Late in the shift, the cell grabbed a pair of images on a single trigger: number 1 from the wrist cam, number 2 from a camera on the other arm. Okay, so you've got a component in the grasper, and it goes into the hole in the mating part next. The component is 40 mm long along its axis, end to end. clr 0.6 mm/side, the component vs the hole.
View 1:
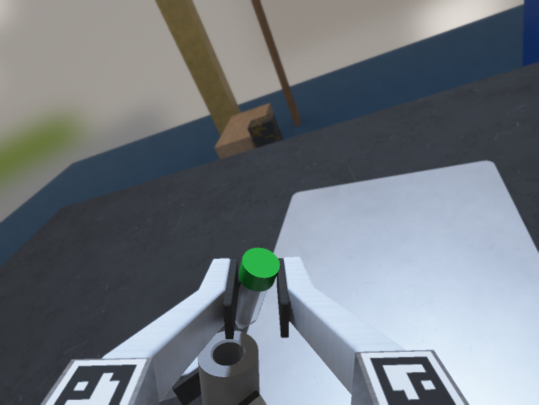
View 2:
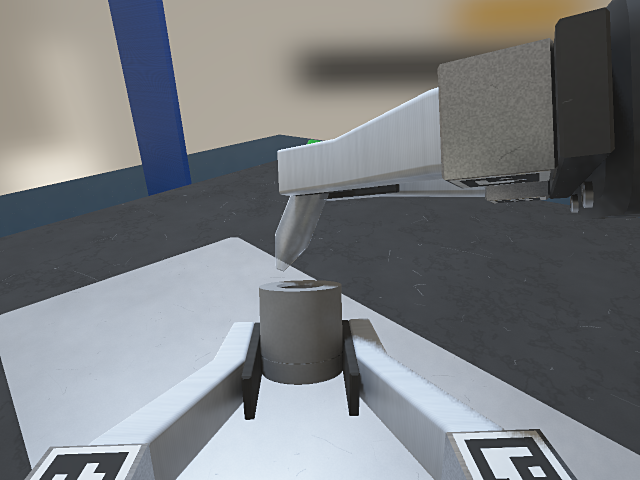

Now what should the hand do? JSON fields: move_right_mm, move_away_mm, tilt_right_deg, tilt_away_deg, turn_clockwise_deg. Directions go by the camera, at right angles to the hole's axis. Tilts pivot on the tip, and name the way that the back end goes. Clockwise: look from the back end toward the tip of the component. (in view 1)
{"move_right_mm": -5.5, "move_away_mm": -9.4, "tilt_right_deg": -11, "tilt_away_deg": 20, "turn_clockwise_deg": 0}
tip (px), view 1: [240, 325]
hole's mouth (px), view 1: [228, 351]
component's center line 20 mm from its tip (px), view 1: [250, 296]
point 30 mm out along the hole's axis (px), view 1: [223, 284]
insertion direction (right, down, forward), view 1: [0.01, 0.94, 0.35]
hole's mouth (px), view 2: [300, 285]
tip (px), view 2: [279, 269]
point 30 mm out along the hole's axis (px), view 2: [297, 178]
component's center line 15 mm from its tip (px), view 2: [298, 223]
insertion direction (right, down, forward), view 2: [0.02, 1.00, 0.02]
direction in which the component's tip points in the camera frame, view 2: [-0.37, 0.93, -0.03]
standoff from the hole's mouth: 3.7 mm
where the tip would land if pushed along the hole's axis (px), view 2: [280, 281]
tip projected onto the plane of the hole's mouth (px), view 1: [241, 333]

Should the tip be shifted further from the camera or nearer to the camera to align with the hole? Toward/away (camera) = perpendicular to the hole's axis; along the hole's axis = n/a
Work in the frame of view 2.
nearer

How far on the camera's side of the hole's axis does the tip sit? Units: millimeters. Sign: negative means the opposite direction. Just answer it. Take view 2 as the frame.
-9.2

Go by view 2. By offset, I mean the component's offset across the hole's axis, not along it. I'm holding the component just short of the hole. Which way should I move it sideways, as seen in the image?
Right.

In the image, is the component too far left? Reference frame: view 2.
Yes
